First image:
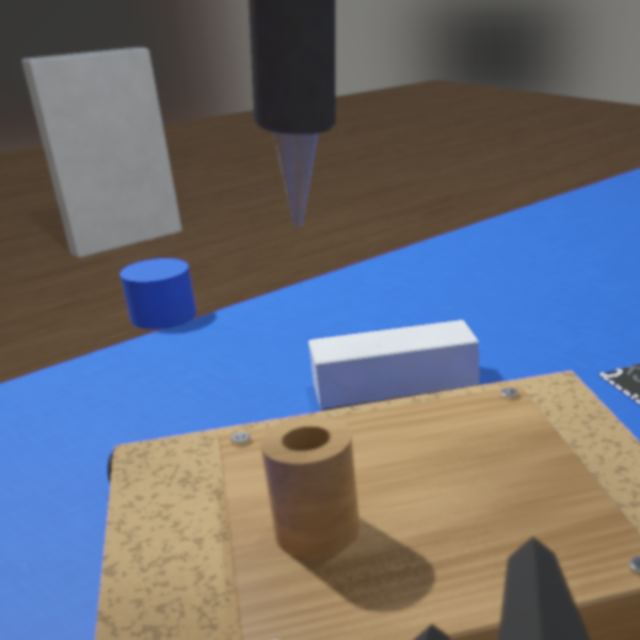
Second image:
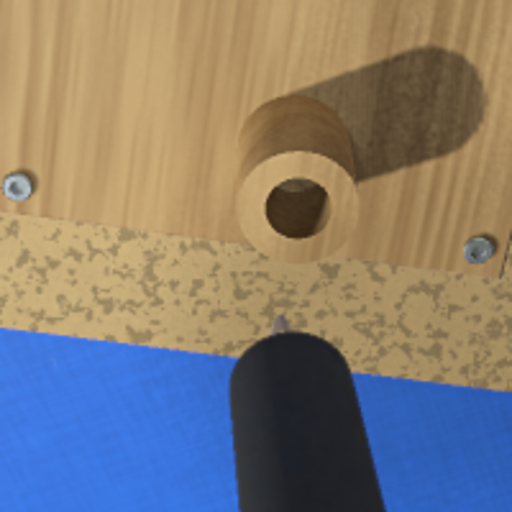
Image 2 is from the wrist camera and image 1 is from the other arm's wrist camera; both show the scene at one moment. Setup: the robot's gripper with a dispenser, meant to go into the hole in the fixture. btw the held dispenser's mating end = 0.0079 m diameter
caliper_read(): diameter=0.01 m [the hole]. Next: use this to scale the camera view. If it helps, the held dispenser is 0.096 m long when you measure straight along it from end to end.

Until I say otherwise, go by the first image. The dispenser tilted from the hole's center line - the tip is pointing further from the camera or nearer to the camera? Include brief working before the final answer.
If it were straight, the dispenser would be seen about 73° from end-on
It's seen about 72° from end-on
Its rear end leans 73 - 72 = 1° nearer to the camera, so its tip points further from the camera
=> Further

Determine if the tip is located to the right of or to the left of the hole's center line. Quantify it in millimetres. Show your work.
Tip at [297, 225], hole at [306, 438]
Gap along the axis ≈ 42.8 mm
Pushed straight in, it lands at [320, 425]
Its miss has a component of 16.0 px to the right
Scale that way ≈ 4.95 px/mm
Offset = 16.0 / 4.95 = 3.2 mm
=> 3.2 mm right

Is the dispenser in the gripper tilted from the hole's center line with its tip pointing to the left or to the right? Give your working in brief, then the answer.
Tip at [297, 225]
30 mm back along its center line: [293, 50]
If it were straight, that would be at [277, 49]
The difference has a component of 15.8 px to the right
At about 6.1 px/mm, that's 15.8 / 6.1 = 2.6 mm
Its rear end leans asin(2.6 / 30) = 5° that way, so its tip points to the left
=> Left

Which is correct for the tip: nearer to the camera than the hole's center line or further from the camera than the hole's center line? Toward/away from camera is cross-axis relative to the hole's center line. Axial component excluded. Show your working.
The first image: tip at [297, 225], hole at [306, 438]
The second image: tip at [279, 320], hole at [298, 208]
Let g be the gap along the axis, d the offset away from the first image's camera, and s the offset to the right in the first image
s ≈ 3.2 mm
In the first image it looks 39.1 mm out along the axis: 0.86 g + 0.51 d - 0.01 s = 39.1
In the second image it looks -3.3 mm across the axis (right is positive): -0.95 d + 0.32 s = -3.3
Solving: g = 42.8 mm, d = 4.6 mm
=> Further

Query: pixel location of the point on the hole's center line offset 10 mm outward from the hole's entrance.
[300, 395]

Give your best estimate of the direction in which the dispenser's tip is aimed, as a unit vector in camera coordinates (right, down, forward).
[-0.07, 0.87, 0.48]

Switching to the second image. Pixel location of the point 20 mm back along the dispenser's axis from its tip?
[292, 393]

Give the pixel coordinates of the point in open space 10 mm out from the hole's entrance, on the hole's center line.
[300, 237]

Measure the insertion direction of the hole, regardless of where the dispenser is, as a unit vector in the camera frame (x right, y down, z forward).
[-0.05, -0.48, 0.87]

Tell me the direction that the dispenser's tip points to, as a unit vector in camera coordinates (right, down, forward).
[-0.10, -0.41, 0.90]

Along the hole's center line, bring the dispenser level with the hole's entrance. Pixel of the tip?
[273, 182]
